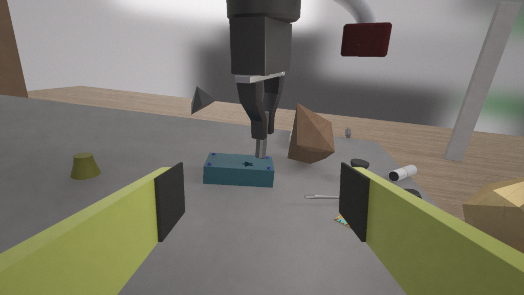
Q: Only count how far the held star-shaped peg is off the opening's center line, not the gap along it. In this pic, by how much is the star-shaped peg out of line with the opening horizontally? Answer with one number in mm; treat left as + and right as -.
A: -14.4 mm
